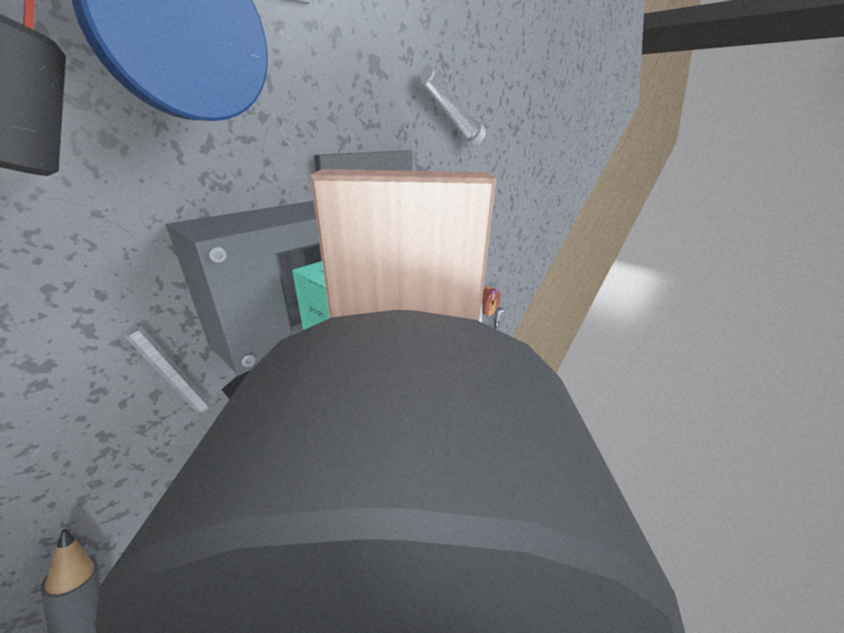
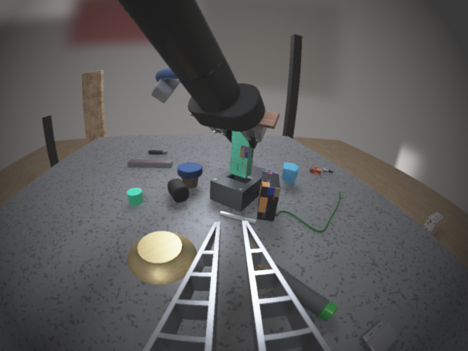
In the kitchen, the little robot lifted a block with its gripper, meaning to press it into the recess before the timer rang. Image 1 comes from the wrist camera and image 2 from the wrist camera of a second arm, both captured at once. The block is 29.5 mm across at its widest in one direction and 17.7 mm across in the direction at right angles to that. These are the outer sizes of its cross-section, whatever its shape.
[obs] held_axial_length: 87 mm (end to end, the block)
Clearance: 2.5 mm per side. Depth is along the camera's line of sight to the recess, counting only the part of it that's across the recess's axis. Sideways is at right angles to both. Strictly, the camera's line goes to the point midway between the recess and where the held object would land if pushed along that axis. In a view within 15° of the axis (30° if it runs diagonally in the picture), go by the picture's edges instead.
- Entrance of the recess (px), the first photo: (310, 286)
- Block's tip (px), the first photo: (316, 295)
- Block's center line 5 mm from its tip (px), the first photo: (322, 299)
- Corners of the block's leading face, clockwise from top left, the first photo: (291, 269), (329, 259), (336, 317), (303, 331)
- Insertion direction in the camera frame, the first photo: [-0.73, -0.35, 0.58]
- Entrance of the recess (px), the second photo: (239, 177)
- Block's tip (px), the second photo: (240, 174)
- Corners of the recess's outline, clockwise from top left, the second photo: (227, 176), (234, 172), (252, 178), (245, 183)
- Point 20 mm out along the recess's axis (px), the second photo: (240, 165)
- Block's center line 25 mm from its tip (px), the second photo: (241, 159)
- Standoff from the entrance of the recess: 7.1 mm
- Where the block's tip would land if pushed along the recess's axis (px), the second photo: (239, 178)
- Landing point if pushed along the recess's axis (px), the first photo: (307, 290)
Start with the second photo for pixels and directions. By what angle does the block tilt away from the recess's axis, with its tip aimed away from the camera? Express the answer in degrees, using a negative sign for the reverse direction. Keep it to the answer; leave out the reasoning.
0
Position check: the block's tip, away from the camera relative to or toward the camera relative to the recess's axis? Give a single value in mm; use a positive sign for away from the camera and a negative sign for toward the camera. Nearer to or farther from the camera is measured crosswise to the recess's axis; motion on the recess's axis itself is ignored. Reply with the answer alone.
-2.3
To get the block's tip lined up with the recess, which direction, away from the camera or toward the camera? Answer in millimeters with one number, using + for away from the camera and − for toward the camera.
2.3
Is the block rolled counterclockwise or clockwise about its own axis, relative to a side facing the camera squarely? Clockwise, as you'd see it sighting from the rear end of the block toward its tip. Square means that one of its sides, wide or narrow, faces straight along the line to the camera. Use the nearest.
Clockwise
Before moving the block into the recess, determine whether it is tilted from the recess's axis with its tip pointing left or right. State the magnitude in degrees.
0°
